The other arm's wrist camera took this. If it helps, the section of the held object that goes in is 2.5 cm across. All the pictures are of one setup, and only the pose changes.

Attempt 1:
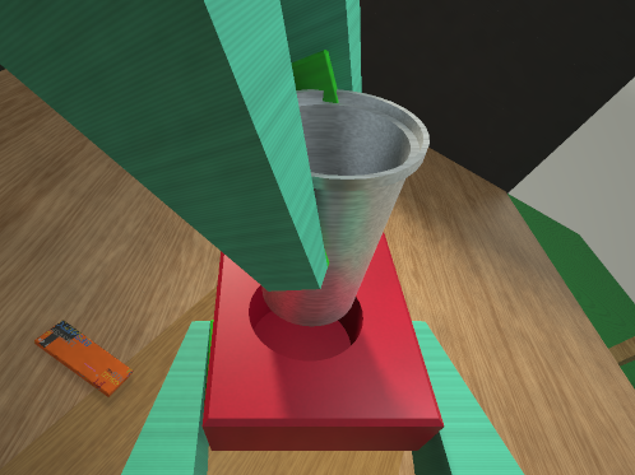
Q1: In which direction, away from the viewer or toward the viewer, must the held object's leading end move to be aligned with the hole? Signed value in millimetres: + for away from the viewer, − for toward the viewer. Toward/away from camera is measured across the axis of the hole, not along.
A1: -2.6

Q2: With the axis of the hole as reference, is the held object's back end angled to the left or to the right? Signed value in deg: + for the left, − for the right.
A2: -0.3

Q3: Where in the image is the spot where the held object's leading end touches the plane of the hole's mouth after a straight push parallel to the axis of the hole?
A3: [305, 303]

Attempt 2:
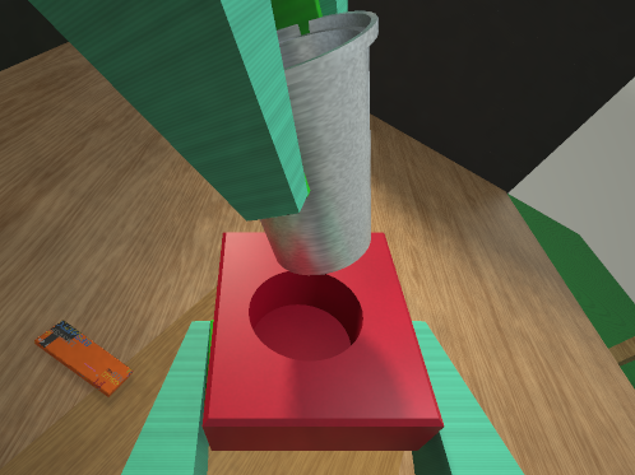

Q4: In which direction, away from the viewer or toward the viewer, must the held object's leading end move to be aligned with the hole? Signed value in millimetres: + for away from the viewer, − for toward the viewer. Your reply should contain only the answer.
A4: -9.7

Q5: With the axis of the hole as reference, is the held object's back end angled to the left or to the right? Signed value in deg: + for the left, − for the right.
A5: 16.9

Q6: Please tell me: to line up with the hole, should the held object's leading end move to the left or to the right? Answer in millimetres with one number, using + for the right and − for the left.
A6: -1.3

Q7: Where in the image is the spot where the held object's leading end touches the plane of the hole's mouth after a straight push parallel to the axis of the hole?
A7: [313, 286]

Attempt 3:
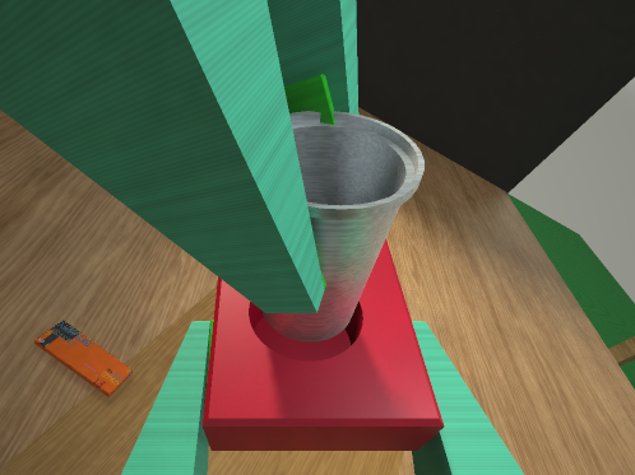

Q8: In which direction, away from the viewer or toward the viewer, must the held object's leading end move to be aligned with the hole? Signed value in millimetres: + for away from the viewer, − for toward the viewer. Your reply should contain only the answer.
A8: 0.0

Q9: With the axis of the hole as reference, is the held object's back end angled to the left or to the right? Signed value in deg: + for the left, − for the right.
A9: 0.0

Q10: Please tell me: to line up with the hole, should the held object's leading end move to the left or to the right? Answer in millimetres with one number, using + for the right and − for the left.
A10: 0.0

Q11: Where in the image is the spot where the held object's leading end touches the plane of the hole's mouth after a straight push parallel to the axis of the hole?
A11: [305, 311]

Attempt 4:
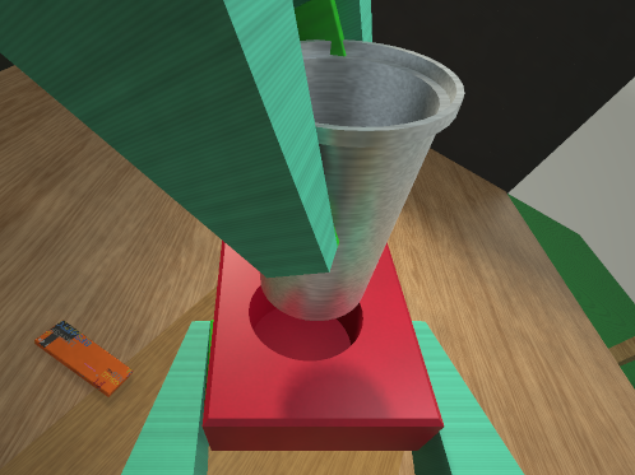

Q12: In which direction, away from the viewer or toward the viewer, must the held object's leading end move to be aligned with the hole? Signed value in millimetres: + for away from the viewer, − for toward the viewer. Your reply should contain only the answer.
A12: 2.8

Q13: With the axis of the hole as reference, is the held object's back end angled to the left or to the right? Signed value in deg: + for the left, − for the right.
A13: -0.3

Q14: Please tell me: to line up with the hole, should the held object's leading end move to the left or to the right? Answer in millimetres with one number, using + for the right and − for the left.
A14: -0.4

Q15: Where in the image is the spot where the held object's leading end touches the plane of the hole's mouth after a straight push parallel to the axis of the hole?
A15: [305, 319]

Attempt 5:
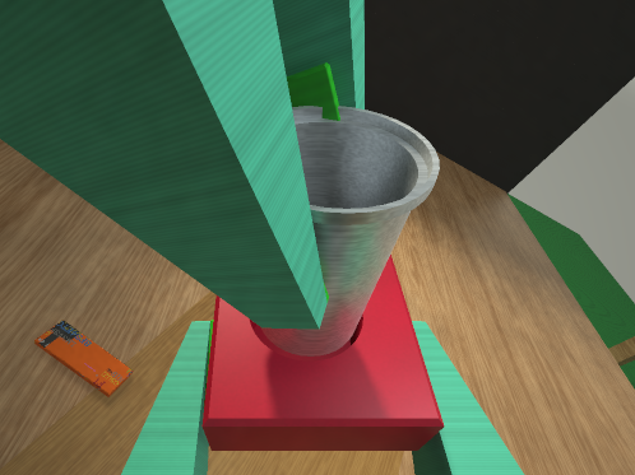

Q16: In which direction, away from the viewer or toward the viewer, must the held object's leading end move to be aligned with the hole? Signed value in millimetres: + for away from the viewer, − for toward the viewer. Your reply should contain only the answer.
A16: 6.4

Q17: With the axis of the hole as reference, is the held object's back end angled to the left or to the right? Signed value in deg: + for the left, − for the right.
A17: -0.1

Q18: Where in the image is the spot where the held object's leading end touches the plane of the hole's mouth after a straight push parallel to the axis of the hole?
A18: [304, 329]

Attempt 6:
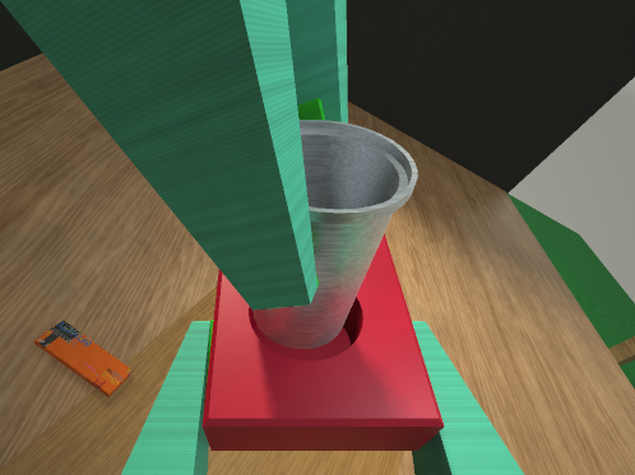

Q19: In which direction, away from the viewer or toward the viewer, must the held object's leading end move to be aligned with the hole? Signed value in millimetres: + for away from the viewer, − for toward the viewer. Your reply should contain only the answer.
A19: 2.0

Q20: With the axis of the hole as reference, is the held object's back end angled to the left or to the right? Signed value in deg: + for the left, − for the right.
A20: -1.6

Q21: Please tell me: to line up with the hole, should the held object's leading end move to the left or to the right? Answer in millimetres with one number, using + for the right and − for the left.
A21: 1.8

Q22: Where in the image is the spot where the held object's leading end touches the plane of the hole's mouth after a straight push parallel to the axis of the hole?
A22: [298, 315]

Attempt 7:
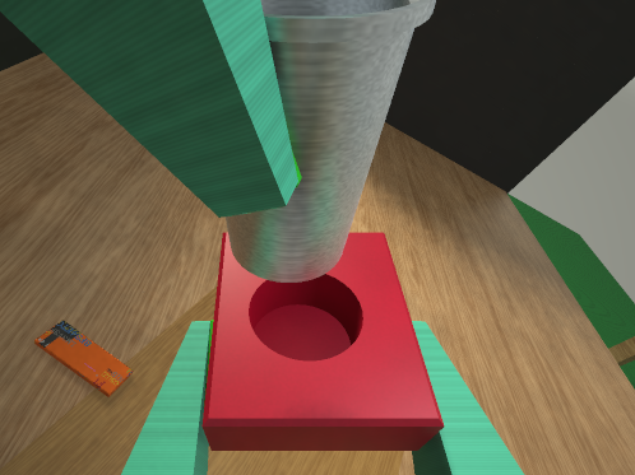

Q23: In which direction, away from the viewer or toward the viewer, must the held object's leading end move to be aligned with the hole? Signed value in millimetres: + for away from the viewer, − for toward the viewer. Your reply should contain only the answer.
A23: 1.6

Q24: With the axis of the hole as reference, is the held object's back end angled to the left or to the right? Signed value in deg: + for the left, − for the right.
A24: 0.0

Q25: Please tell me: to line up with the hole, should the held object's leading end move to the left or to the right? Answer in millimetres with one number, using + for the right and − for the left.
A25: 6.5

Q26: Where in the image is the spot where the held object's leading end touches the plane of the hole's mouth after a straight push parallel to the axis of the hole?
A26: [281, 312]

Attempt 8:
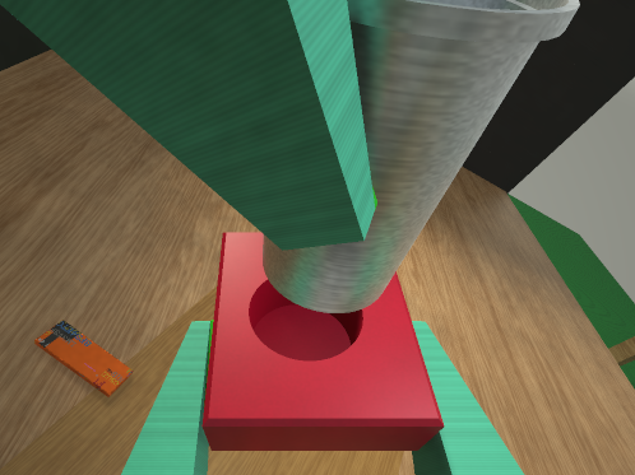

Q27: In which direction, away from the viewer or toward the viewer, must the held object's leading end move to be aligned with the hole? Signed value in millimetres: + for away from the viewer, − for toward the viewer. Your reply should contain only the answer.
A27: 10.1

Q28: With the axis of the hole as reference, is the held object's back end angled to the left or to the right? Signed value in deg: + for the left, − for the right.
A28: -4.5

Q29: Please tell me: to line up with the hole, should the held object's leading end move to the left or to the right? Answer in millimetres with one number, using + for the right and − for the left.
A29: -2.6

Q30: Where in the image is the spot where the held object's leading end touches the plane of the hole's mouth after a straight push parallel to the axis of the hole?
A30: [309, 342]
